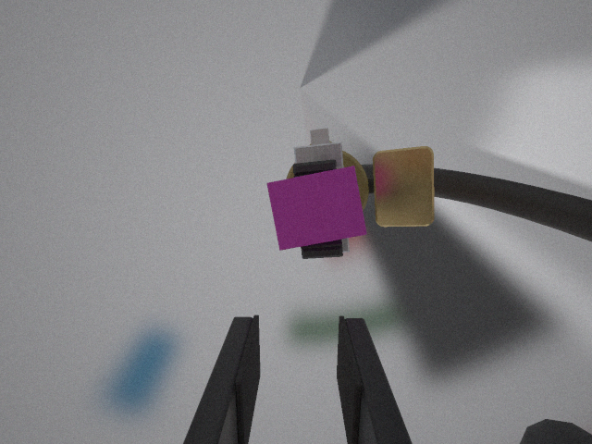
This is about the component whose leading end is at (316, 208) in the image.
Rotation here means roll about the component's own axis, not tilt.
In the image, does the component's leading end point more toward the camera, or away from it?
Toward
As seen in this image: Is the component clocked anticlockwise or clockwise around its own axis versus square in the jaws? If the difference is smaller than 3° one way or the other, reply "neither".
Anticlockwise
